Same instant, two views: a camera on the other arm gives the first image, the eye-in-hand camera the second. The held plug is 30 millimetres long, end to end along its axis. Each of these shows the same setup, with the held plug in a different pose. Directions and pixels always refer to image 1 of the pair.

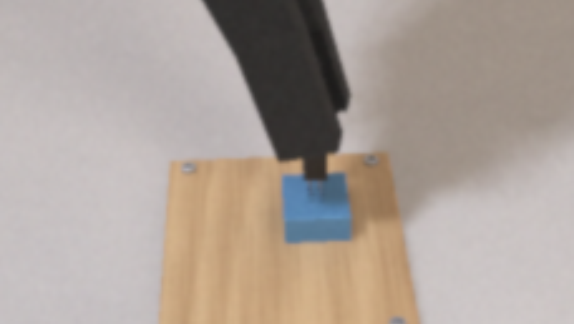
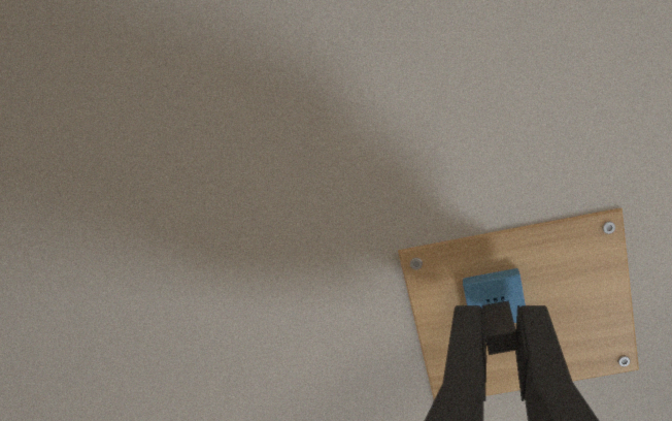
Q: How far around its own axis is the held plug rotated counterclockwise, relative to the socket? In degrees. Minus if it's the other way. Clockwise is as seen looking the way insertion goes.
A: 0

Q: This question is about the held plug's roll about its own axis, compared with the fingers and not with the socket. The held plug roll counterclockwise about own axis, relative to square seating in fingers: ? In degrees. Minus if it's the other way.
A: 11

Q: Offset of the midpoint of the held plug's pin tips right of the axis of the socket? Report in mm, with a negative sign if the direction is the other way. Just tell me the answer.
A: 0.0

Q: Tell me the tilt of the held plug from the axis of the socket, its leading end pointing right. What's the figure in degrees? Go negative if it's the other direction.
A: 0

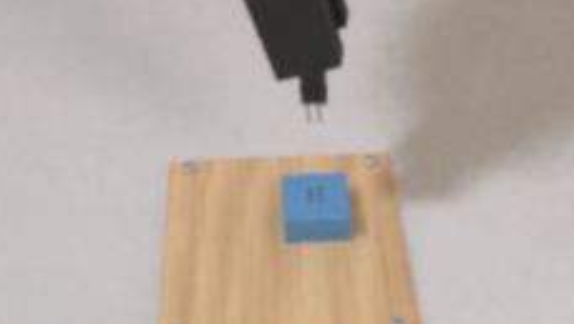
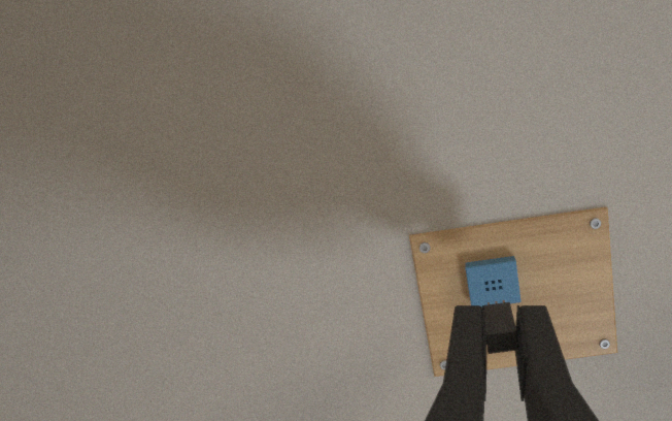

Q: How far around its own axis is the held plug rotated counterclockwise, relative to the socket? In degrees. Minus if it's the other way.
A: 0

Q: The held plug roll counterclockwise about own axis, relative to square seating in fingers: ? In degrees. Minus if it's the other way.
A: 8

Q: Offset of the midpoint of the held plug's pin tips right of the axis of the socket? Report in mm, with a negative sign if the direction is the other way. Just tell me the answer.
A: 0.0

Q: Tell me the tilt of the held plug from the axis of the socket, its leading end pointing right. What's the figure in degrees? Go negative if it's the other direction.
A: 0

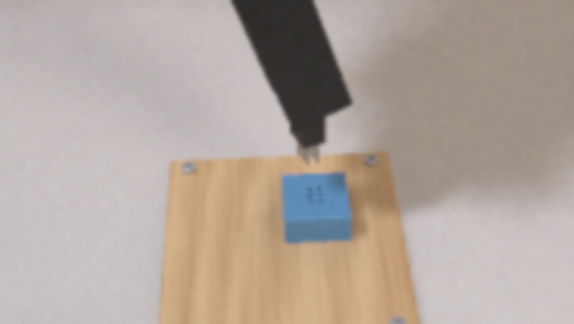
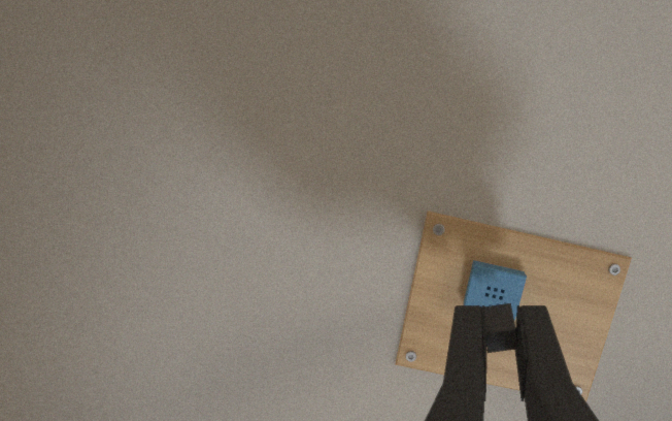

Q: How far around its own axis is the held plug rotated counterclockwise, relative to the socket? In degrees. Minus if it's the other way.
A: 22

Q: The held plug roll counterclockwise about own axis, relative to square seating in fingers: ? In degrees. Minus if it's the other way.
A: 9

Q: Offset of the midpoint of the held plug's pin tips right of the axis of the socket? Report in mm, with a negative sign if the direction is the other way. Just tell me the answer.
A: -1.5

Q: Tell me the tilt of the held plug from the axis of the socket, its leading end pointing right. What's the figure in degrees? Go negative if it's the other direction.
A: 0

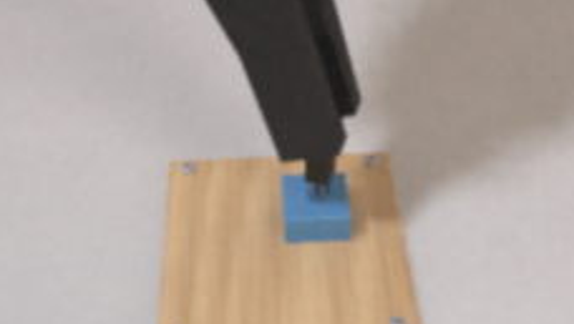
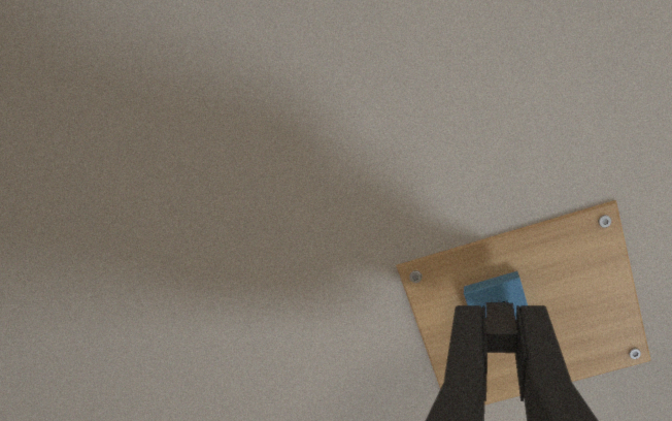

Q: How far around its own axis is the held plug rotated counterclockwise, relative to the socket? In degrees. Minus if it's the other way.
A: -17

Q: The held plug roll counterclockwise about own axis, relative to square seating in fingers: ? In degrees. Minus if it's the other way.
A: 0

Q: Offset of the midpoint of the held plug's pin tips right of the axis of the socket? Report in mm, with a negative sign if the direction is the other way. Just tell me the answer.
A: 1.5

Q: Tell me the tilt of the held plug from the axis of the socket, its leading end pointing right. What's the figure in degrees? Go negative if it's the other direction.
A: 0
